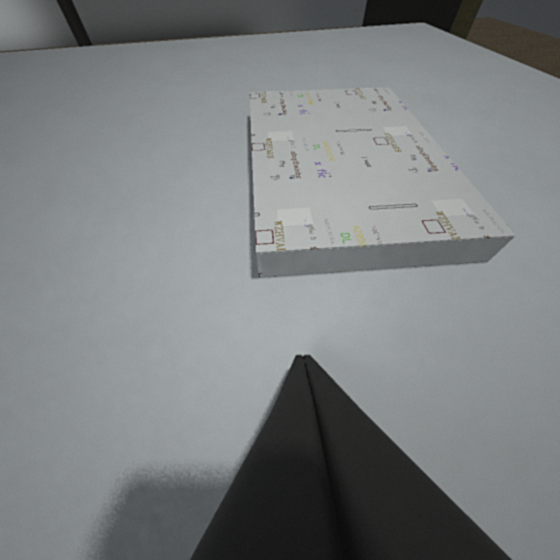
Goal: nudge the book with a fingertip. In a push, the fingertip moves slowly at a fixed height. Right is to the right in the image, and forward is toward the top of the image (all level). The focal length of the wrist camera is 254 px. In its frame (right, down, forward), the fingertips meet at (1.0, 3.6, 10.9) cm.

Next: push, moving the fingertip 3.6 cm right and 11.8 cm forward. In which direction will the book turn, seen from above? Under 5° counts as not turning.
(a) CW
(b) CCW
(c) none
c
